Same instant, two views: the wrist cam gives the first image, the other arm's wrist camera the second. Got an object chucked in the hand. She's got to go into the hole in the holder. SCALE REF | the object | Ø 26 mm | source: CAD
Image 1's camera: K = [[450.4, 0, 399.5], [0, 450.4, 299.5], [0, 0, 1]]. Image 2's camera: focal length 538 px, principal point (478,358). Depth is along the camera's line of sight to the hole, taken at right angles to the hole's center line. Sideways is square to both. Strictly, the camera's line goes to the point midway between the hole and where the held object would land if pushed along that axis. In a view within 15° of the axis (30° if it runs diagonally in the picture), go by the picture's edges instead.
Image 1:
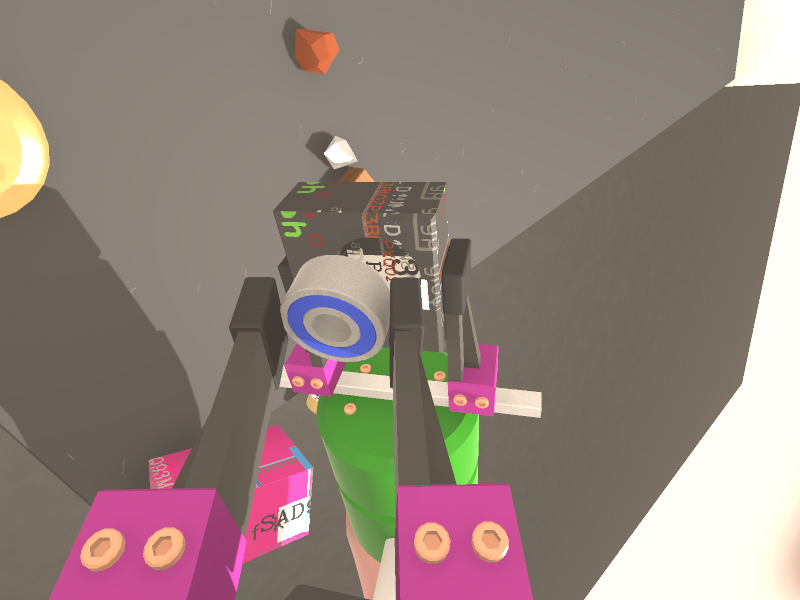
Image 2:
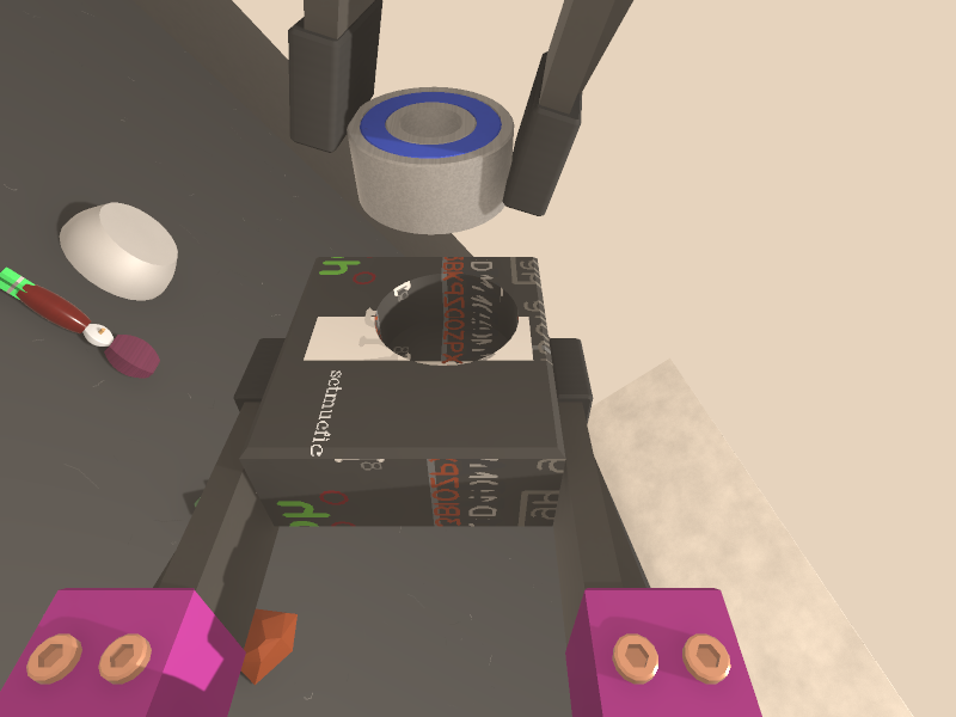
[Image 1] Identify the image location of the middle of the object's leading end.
(345,294)
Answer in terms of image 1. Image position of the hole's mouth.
(377,275)
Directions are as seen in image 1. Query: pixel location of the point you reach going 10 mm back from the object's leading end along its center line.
(333,323)
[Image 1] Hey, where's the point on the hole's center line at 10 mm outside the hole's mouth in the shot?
(368,296)
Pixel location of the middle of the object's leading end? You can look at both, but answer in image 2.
(434,188)
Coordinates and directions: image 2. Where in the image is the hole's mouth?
(446,314)
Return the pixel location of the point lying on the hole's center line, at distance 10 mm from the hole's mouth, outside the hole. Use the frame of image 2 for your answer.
(444,270)
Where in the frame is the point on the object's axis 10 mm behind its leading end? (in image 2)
(431,132)
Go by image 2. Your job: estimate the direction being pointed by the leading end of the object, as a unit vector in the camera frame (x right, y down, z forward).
[-0.01, 0.65, 0.76]
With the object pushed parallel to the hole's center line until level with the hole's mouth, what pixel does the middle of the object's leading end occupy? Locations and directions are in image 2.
(440,286)
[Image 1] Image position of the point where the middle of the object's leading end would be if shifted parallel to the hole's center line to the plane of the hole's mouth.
(367,250)
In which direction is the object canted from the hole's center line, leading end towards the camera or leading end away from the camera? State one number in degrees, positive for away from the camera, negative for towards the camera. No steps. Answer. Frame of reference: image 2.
5
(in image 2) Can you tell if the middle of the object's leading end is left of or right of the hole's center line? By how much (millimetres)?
left, 0.9 mm
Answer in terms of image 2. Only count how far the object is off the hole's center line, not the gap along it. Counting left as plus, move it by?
-0.9 mm
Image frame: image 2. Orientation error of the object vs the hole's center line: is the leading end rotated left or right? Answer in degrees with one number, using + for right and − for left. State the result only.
0
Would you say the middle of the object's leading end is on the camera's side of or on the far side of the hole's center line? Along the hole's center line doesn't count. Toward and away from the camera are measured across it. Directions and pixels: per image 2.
far side
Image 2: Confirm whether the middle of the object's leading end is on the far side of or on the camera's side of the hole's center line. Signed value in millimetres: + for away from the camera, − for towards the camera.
9.1
